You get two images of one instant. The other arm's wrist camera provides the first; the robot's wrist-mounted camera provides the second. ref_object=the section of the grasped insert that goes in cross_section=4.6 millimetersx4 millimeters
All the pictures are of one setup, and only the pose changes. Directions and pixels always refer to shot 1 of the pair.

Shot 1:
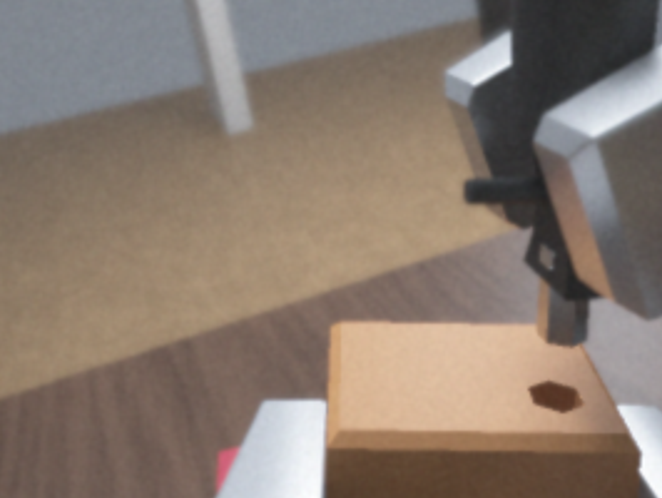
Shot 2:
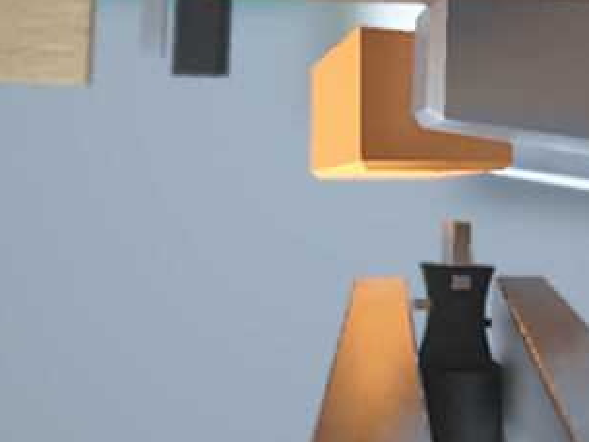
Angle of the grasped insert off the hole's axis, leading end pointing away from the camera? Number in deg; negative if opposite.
-3.4

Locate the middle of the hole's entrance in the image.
(555, 396)

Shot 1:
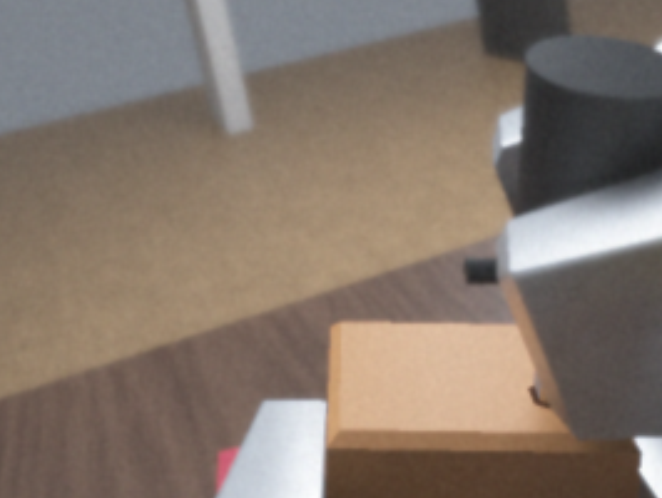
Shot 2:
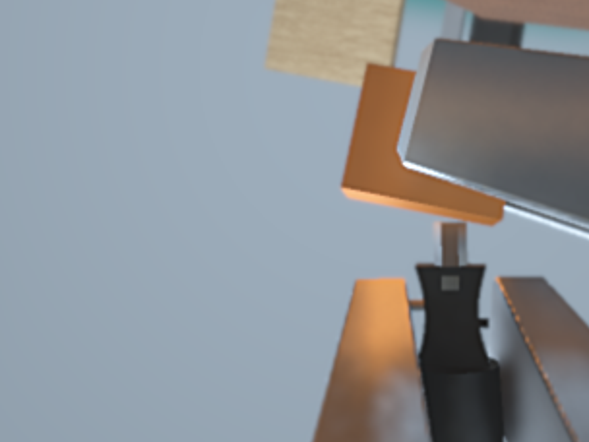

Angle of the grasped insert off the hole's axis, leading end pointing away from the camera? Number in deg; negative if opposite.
11.2

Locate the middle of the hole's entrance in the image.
(555, 396)

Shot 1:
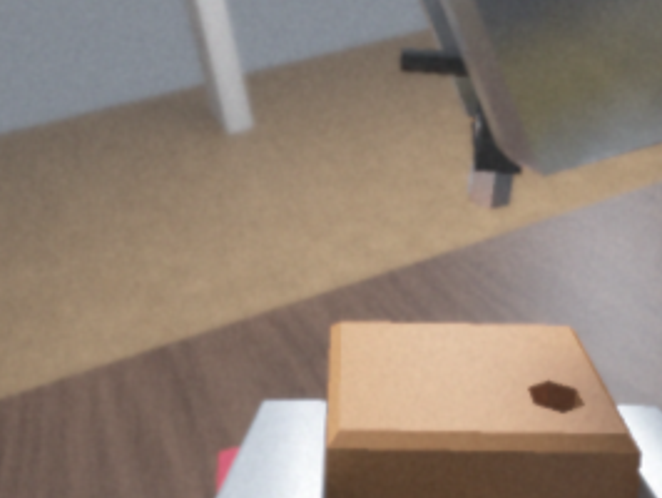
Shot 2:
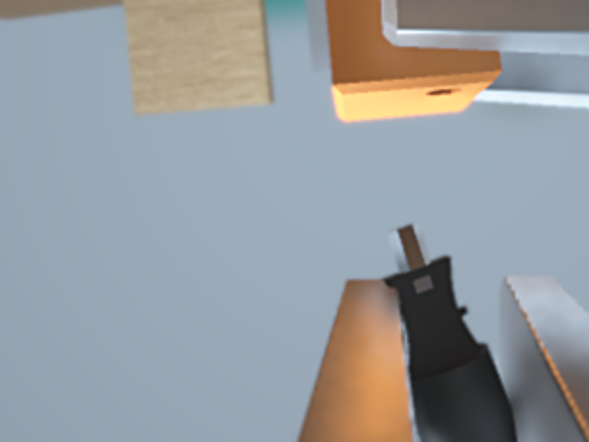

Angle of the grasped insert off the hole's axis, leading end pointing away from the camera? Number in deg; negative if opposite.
12.1

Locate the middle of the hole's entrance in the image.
(555, 396)

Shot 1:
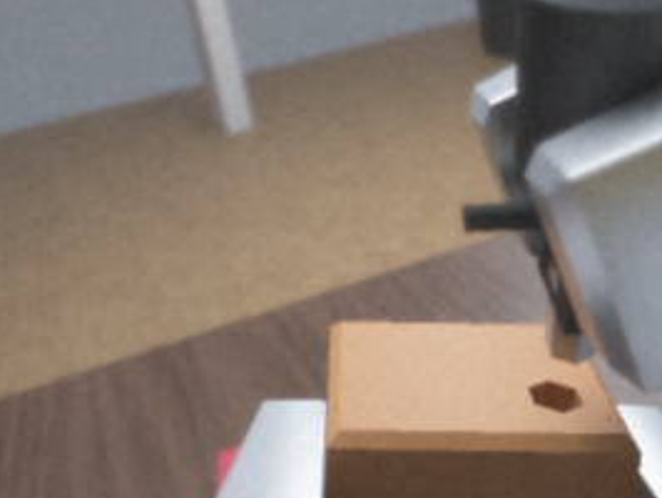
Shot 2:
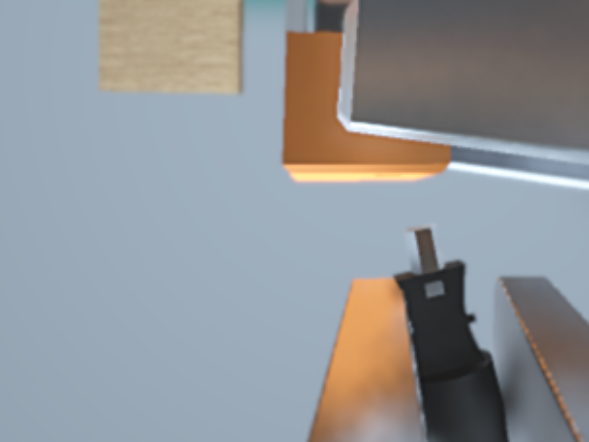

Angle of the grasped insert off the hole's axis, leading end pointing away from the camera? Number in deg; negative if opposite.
12.0

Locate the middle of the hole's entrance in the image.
(555, 396)
